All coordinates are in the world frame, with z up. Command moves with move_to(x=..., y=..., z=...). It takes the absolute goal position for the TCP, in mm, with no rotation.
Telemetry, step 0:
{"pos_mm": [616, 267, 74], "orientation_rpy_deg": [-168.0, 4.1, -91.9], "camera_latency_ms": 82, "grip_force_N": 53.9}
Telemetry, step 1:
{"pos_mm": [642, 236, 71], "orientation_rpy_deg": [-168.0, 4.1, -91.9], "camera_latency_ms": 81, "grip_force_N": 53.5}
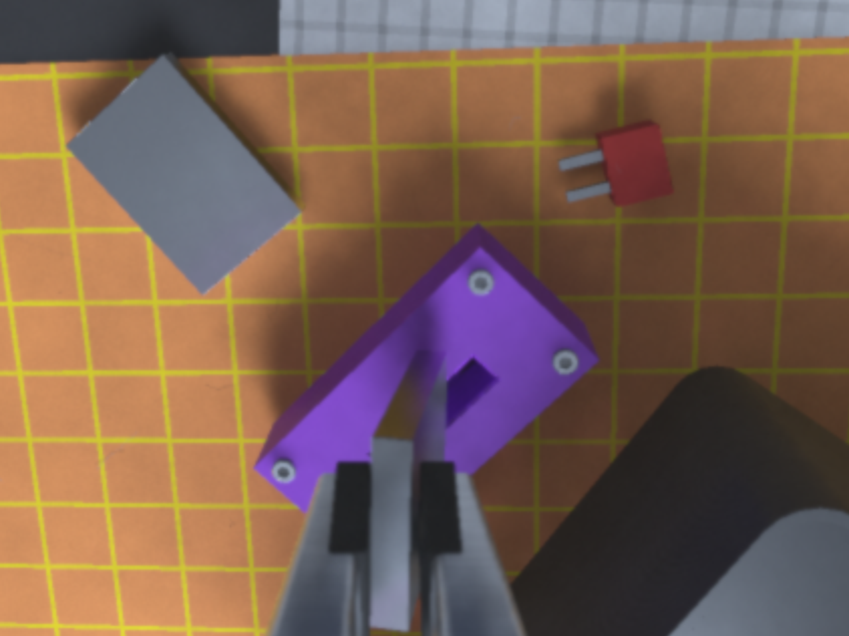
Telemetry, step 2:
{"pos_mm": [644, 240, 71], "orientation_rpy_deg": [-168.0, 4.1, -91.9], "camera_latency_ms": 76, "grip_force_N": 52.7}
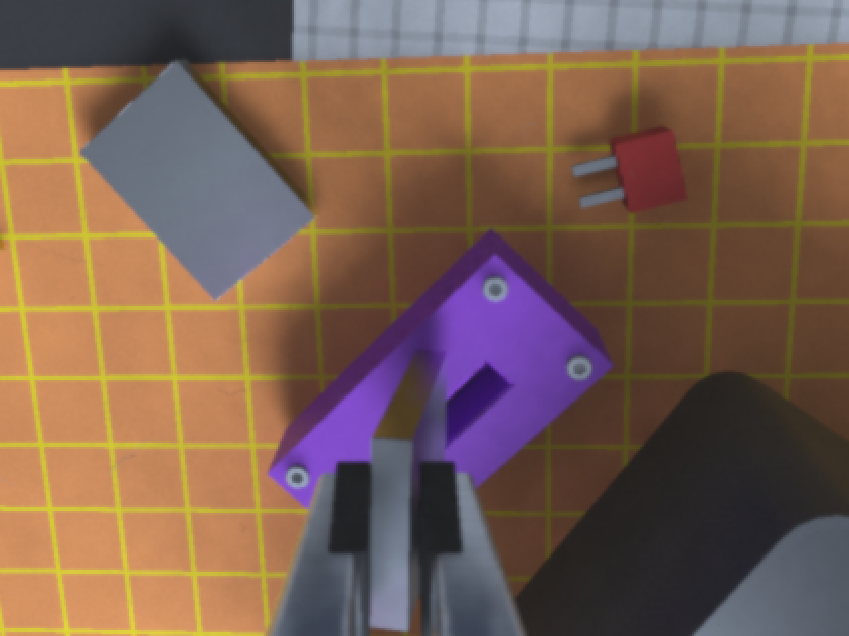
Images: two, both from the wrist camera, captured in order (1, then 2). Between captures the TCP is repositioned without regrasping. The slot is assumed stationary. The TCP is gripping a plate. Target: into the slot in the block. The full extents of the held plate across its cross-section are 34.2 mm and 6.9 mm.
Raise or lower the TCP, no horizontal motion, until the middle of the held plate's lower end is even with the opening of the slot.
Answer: move_to(x=644, y=240, z=65)
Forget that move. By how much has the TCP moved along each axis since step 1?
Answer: [2, 4, 0]
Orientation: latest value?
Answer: [-168.0, 4.1, -91.9]
